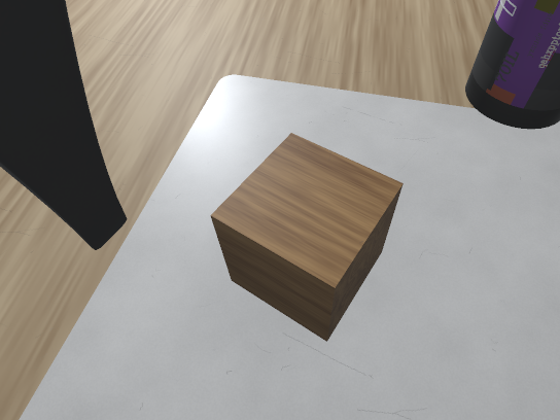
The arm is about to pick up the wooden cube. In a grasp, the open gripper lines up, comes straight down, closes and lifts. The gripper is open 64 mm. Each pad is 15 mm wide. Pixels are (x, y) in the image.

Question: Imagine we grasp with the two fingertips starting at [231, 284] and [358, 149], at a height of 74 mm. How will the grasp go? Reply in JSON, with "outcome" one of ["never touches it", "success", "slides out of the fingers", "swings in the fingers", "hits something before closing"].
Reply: {"outcome": "never touches it"}
